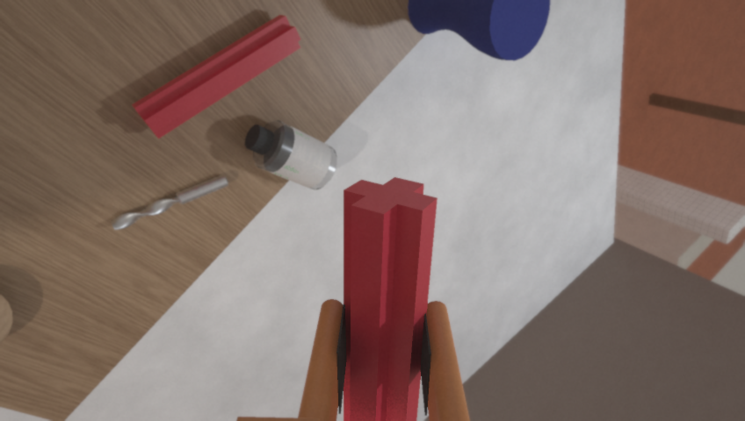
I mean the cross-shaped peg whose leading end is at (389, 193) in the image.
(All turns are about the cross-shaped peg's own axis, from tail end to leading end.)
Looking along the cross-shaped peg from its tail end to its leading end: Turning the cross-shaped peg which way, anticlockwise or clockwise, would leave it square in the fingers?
clockwise
